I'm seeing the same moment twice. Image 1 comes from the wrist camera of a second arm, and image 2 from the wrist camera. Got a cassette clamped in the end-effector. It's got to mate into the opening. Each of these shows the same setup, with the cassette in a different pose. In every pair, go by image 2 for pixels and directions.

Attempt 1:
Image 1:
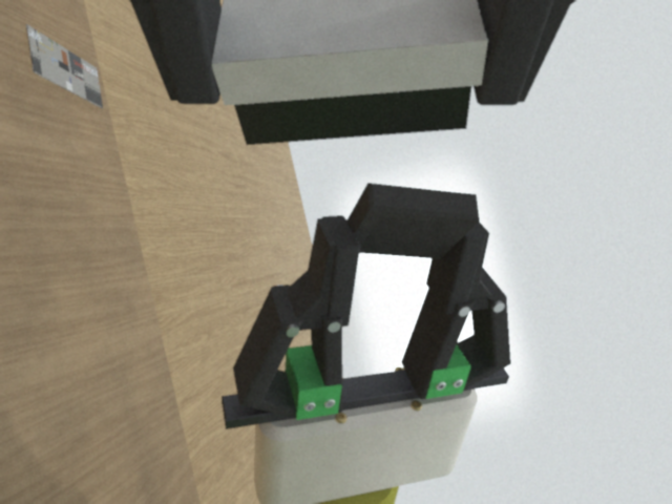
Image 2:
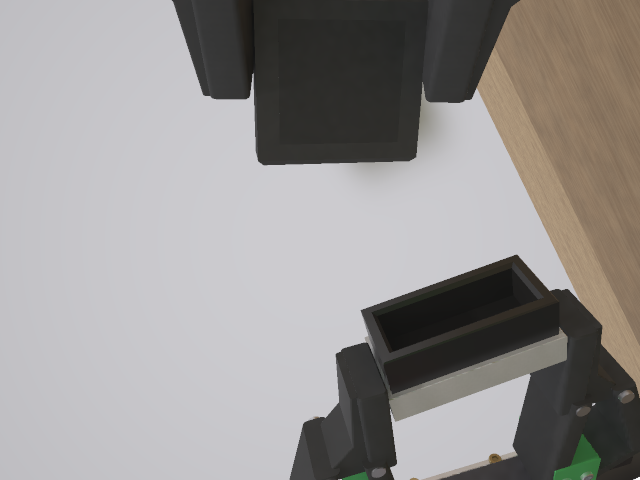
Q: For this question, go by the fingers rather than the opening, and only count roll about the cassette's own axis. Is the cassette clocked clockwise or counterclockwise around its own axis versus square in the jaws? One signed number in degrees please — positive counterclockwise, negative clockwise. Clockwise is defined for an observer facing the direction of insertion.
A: 9
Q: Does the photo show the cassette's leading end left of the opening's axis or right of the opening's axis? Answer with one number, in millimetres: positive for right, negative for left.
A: -21.7
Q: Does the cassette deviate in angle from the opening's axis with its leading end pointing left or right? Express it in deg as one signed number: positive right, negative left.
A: -16
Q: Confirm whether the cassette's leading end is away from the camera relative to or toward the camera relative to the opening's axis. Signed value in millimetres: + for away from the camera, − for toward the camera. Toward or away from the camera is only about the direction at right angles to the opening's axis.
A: 6.6
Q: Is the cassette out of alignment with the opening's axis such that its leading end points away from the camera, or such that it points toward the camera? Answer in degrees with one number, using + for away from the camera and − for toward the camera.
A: -15

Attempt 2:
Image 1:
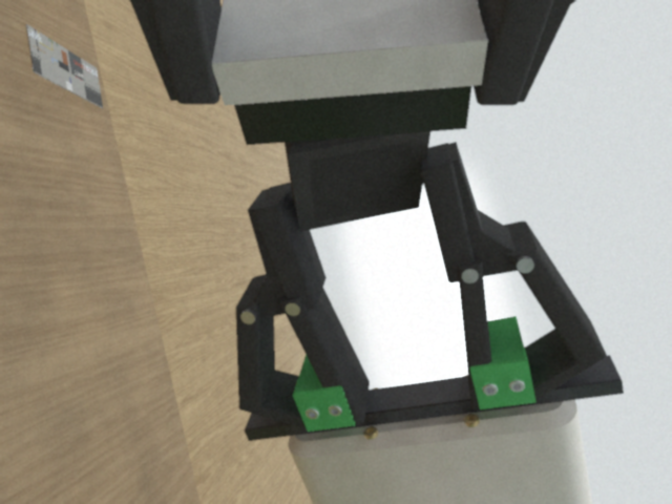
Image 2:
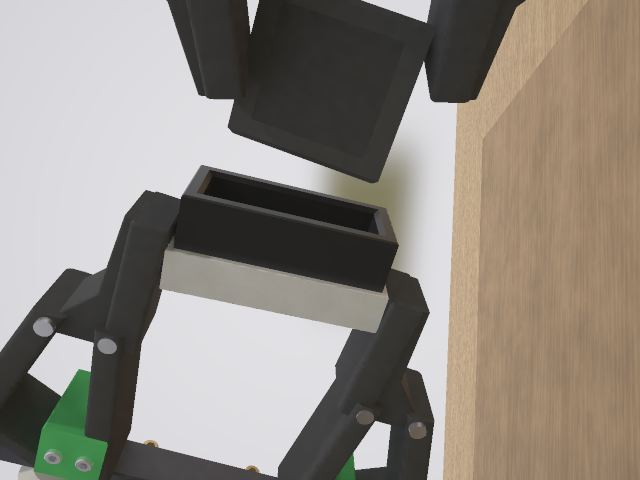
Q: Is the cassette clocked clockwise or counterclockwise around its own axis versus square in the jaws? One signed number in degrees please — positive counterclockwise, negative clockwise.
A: -11
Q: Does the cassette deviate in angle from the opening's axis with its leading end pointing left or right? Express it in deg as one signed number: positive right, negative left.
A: -3
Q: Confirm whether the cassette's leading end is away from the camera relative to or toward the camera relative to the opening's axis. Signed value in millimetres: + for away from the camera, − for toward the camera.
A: 4.9
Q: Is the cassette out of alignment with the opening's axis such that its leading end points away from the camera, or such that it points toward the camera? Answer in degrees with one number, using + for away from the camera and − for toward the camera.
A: -2

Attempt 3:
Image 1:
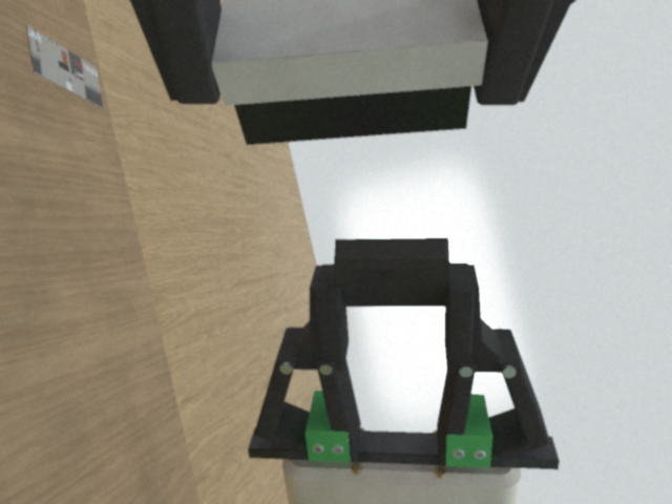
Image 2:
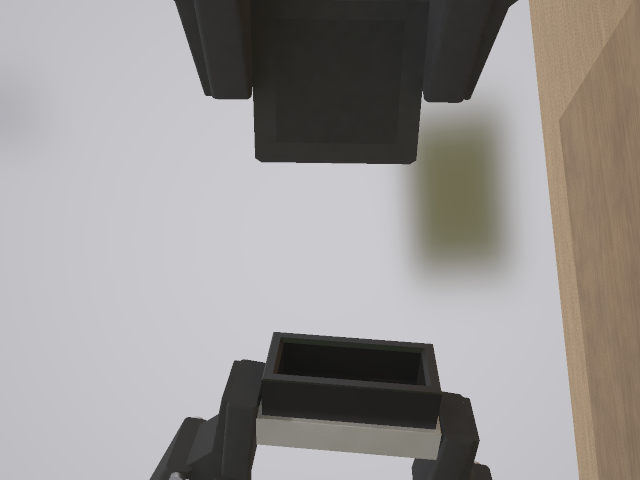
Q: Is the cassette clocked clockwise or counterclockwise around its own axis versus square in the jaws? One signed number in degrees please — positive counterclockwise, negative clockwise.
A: 0
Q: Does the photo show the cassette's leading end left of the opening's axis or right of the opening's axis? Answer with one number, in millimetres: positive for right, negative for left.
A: -8.1
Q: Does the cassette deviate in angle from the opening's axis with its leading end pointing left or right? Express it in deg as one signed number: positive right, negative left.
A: 2
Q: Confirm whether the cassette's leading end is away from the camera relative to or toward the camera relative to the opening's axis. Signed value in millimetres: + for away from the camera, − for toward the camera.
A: 0.2
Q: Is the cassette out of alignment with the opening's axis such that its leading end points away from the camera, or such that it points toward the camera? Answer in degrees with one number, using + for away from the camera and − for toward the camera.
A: -5

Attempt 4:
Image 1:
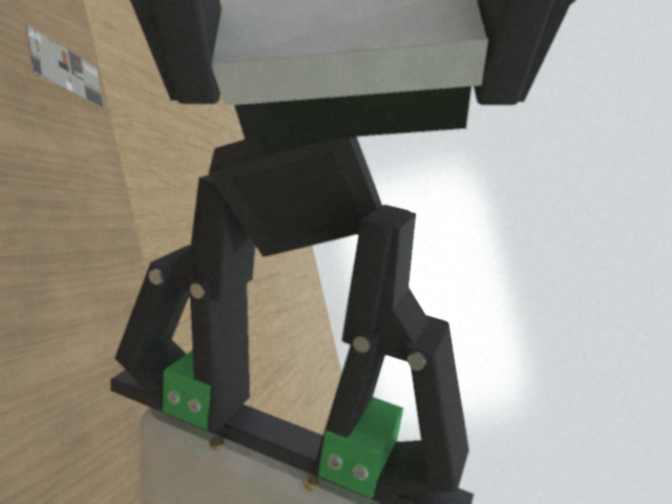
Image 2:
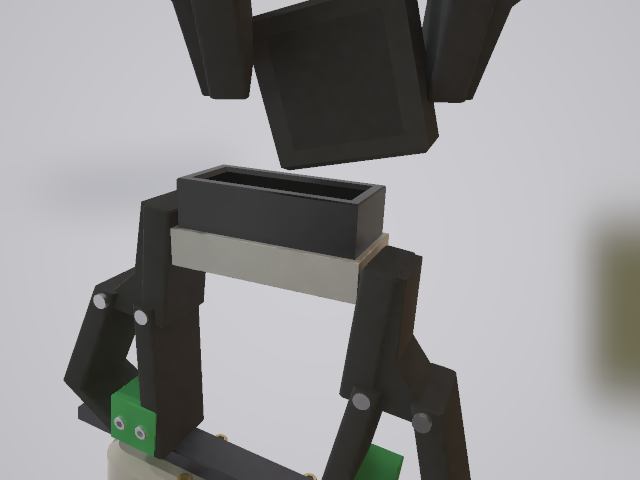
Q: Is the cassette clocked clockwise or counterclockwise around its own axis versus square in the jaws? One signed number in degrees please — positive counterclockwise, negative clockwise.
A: -24
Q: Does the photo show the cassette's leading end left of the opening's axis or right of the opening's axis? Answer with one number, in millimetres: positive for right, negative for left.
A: 18.9
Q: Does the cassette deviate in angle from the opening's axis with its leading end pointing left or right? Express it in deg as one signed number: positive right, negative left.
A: 16
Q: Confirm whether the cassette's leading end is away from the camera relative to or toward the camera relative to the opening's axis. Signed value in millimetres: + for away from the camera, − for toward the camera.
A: -8.0
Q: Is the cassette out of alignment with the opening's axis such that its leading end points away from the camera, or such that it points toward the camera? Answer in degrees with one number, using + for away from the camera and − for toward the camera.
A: 2

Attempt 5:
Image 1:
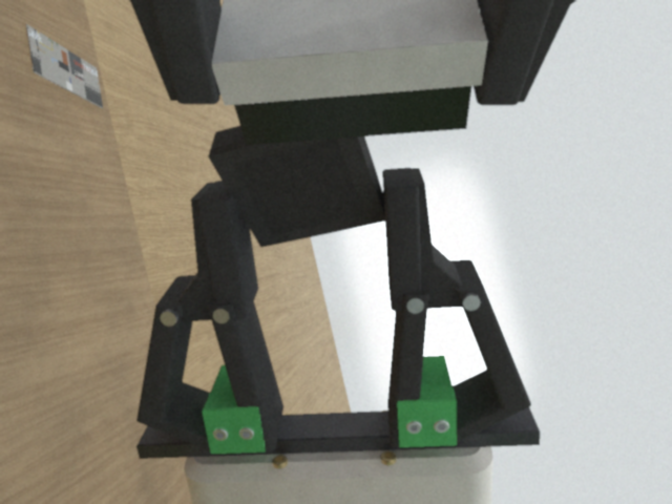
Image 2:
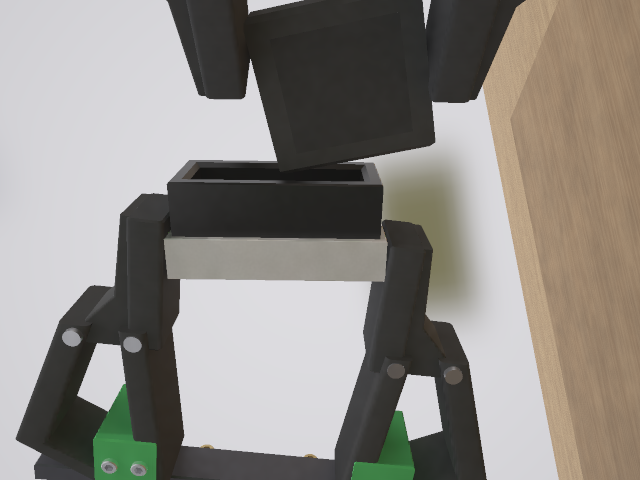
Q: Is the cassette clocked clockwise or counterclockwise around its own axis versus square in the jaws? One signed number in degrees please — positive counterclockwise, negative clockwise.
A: 1
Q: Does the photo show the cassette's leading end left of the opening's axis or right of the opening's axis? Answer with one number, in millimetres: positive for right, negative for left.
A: 19.1
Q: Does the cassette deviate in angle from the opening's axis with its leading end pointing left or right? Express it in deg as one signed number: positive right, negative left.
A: 12
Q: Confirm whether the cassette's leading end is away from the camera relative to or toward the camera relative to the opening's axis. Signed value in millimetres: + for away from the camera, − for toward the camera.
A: 0.8
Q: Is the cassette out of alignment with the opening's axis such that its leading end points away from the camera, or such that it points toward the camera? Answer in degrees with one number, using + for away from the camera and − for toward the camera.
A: 10
